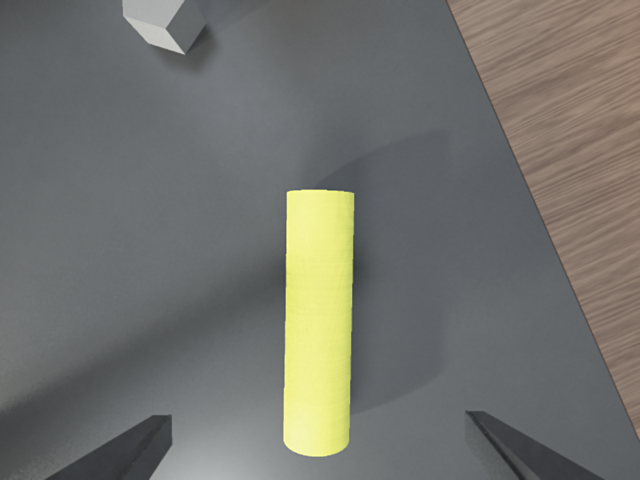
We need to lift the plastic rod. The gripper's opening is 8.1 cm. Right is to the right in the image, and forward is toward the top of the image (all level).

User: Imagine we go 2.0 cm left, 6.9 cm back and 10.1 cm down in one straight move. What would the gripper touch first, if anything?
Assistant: Nothing
